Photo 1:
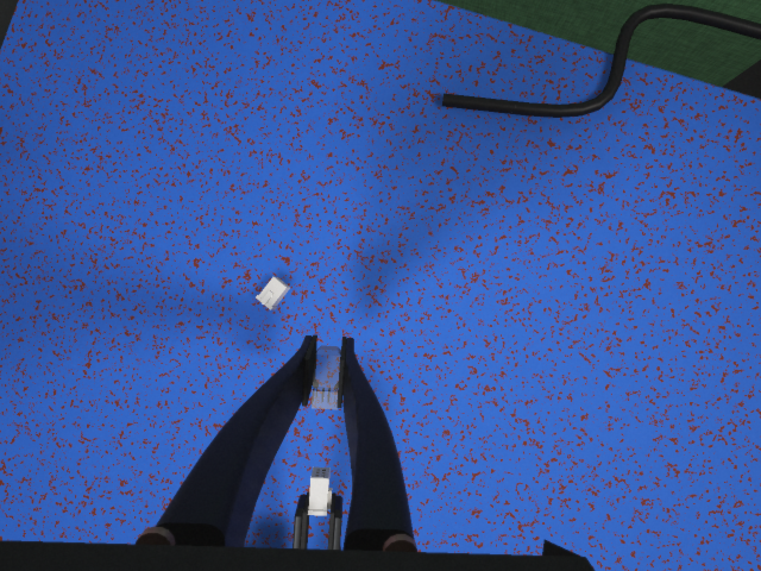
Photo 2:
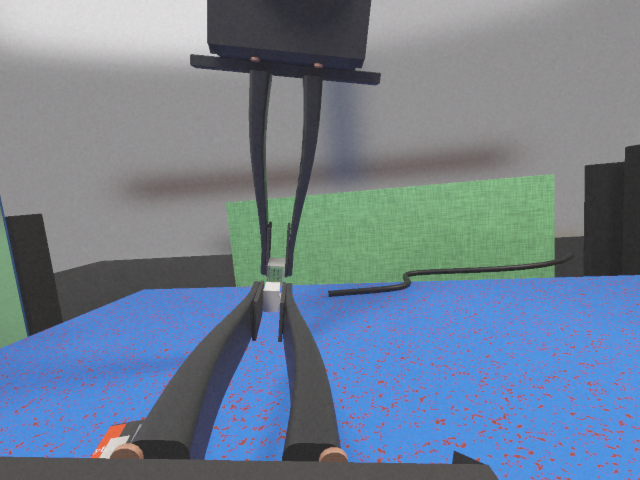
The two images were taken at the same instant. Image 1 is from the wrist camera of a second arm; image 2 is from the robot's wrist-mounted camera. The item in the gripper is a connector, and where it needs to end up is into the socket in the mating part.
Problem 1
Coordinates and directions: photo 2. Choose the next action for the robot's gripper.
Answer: It's lined up and straight, so slide it straight in.
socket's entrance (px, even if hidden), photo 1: (325, 404)
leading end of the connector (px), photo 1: (320, 472)
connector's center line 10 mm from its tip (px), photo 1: (319, 495)
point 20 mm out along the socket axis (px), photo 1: (322, 451)
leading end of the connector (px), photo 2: (272, 290)
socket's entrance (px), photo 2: (275, 276)
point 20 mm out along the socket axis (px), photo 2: (273, 285)
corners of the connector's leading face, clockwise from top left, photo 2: (266, 281), (280, 282), (279, 299), (265, 298)
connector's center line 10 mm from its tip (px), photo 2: (271, 297)
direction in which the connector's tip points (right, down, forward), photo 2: [-0.06, -0.22, 0.97]
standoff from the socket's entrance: 29.1 mm
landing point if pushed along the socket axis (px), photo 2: (275, 275)
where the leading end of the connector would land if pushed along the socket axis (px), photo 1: (325, 404)

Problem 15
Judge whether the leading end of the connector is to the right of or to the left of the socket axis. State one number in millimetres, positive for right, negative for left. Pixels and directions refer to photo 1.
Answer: 0.0
